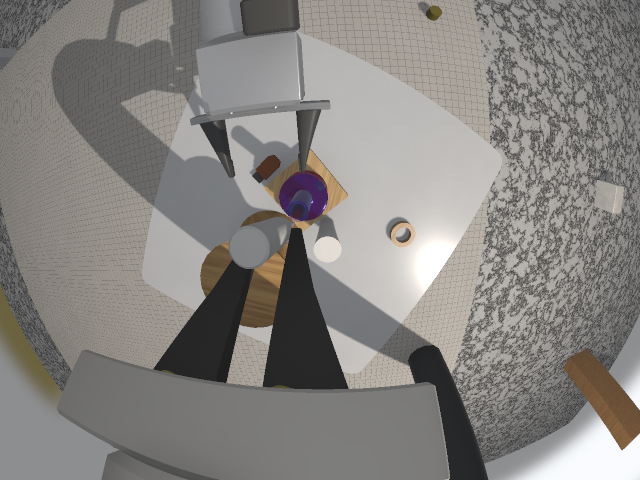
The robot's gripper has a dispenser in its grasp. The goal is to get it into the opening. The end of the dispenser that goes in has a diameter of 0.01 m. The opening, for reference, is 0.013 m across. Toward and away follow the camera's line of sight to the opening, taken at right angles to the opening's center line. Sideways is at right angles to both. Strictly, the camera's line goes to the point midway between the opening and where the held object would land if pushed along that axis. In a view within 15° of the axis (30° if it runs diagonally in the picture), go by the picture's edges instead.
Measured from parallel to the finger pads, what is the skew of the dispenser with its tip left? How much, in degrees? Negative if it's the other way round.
0
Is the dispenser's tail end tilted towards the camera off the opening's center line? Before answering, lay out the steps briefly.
Tip at [293, 222]
50 mm back along its center line: [280, 229]
If it were straight, that would be at [284, 247]
The difference has a component of 14.0 px towards the camera
At about 1.59 px/mm, that's 14.0 / 1.59 = 8.8 mm
Its tail end leans asin(8.8 / 50) = 10° that way, so its tip points away from the camera
So: Yes
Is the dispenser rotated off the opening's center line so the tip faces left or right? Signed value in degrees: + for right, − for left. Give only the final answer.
6
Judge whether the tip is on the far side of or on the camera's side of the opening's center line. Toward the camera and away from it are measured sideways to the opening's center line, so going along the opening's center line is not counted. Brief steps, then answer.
Tip at [293, 222], opening at [297, 211]
Gap along the axis ≈ 21.6 mm
Pushed straight in, it lands at [296, 215]
Its miss has a component of 4.4 px away from the camera
Scale that way ≈ 1.14 px/mm
Offset = 4.4 / 1.14 = 3.9 mm
So: Far side
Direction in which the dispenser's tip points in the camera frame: [0.05, -0.15, 0.99]
